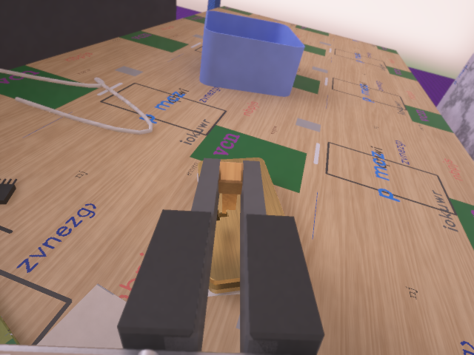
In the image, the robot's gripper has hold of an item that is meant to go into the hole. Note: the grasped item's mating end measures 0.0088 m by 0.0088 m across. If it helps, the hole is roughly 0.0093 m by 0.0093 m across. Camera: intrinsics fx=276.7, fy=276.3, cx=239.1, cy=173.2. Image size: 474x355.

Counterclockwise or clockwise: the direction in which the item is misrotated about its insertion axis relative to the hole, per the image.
clockwise
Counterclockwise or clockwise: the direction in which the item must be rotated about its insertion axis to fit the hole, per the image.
counterclockwise
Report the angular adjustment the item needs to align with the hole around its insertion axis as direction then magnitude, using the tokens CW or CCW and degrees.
CCW 10
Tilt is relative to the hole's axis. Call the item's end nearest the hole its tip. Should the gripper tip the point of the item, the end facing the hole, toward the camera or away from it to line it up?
Toward the camera
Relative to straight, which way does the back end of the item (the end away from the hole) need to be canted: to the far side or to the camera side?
Far side
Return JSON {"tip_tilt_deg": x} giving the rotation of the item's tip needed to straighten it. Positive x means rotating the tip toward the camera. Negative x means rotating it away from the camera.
{"tip_tilt_deg": 20}
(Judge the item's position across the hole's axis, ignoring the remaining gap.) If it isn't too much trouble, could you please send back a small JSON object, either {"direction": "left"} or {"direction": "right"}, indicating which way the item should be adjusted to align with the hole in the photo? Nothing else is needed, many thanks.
{"direction": "left"}
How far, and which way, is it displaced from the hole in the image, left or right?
5.2 mm right
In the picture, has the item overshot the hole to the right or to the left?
It has overshot to the right.
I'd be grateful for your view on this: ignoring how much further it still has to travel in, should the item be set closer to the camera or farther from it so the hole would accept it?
farther
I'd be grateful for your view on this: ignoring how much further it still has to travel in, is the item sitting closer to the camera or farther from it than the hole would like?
closer
